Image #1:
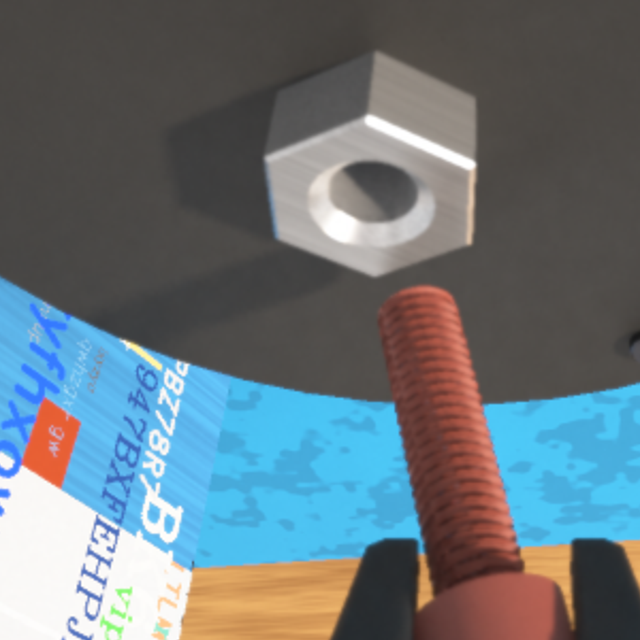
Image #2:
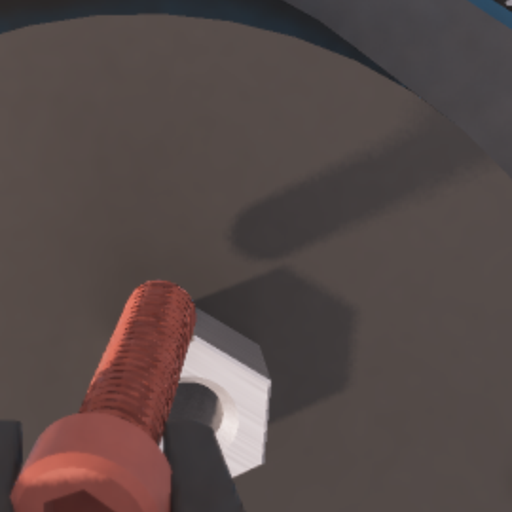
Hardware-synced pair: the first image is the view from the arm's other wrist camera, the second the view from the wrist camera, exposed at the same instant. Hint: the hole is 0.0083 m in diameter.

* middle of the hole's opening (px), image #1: [371, 205]
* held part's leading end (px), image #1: [416, 310]
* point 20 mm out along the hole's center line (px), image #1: [351, 392]
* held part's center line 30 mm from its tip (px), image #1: [482, 596]
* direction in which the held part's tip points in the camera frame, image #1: [-0.23, -0.67, 0.71]
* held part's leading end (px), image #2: [162, 311]
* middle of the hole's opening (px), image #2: [189, 421]
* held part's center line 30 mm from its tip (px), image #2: [104, 469]
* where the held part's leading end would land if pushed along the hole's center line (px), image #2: [161, 307]
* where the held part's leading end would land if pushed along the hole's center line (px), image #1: [416, 302]
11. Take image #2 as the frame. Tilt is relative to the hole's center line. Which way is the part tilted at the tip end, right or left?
Right
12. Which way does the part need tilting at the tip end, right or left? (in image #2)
Left
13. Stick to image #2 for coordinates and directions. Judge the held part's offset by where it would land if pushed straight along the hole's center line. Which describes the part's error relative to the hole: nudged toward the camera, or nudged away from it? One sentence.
It's nudged toward the camera.
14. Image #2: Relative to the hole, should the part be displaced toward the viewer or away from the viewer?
Away from the viewer
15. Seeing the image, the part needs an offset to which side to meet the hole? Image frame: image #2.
The right
